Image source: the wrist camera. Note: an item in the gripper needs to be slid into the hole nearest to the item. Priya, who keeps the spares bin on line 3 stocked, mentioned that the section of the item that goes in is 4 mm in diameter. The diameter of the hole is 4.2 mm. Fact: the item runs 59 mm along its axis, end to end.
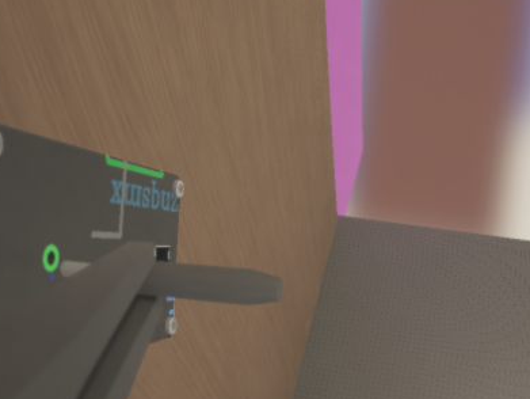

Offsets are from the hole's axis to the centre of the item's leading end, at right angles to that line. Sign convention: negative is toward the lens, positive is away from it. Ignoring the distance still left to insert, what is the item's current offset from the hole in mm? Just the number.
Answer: -3
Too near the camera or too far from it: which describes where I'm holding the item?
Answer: Too near the camera.
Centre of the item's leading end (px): [63, 268]
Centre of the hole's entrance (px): [51, 258]
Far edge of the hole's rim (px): [55, 258]
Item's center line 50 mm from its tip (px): [242, 286]
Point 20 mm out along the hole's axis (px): [113, 264]
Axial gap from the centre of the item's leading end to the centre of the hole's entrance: 6 mm
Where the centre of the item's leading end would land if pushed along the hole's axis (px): [43, 266]
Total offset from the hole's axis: 4 mm
